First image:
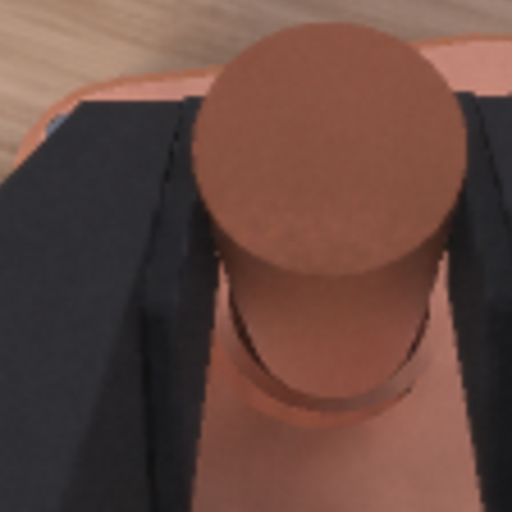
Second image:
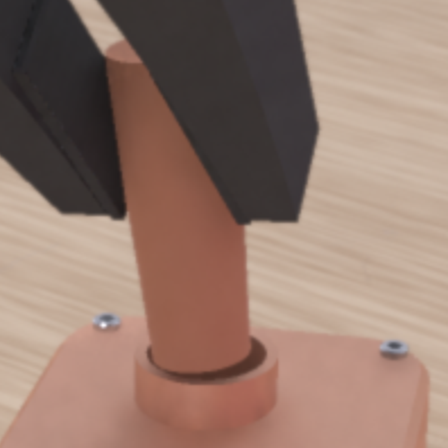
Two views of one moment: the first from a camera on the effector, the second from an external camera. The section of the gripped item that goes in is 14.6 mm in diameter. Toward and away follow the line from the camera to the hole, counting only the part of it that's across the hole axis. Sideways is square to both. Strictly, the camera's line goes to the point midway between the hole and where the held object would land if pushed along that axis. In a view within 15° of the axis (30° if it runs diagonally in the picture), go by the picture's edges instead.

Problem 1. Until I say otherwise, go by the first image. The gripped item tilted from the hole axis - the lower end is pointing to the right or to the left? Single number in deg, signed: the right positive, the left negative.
7
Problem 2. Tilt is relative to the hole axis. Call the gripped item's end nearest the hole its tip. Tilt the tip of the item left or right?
Left
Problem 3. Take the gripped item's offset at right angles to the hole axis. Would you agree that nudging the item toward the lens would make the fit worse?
Yes
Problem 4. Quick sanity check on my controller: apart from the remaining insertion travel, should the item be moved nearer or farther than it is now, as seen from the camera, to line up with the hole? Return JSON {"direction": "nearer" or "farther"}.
{"direction": "farther"}
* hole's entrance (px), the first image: (330, 298)
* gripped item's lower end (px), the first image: (332, 319)
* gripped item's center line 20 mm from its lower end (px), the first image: (331, 247)
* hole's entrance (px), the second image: (206, 352)
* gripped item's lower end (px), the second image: (201, 352)
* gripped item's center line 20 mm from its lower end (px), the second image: (185, 206)
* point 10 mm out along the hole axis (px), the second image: (207, 282)
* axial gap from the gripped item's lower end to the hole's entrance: 0.9 mm
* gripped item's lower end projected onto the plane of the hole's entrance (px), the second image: (201, 358)
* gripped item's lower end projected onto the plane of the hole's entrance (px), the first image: (331, 321)
